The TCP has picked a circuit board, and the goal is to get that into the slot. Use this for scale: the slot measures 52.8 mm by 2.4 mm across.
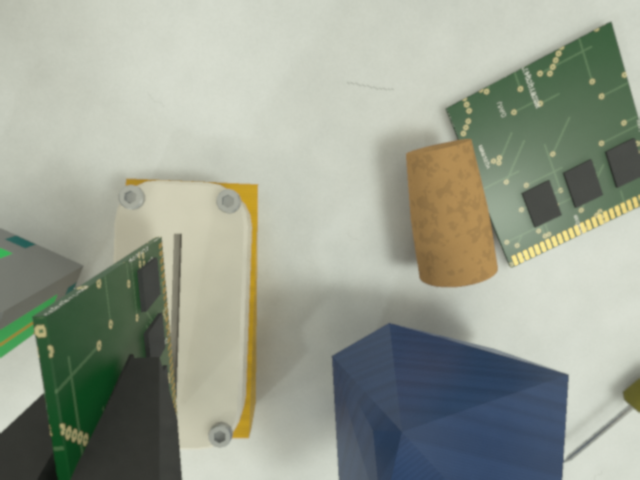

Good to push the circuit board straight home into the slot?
Not yet. Swing the circuit board's tail end 5° to the left and 10° toward the top of the picture, pivoting on its leading end. Turn it 4° clockwise, as seen from its tail end. Then guide it straight in.
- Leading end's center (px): [167, 329]
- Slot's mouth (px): [174, 324]
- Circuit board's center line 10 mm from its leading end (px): [158, 345]
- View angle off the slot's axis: 20°
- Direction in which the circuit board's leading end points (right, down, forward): [-0.13, -0.19, 0.97]
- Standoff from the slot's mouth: 5.9 mm
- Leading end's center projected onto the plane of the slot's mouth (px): [173, 325]
